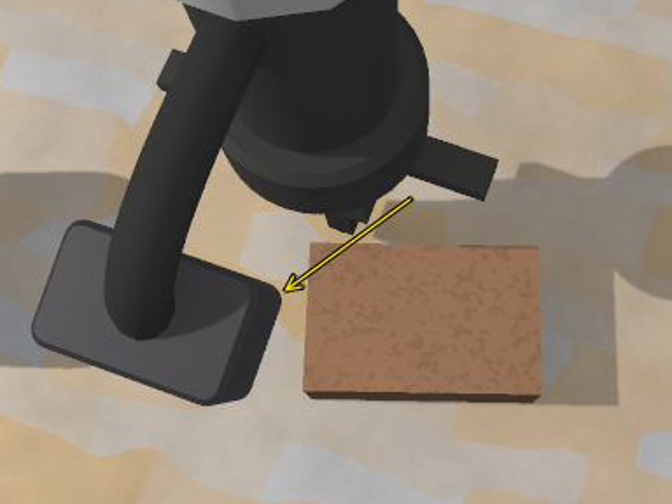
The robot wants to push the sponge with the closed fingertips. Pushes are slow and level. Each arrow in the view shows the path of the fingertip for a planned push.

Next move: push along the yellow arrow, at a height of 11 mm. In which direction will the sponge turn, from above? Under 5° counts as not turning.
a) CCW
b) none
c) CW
a
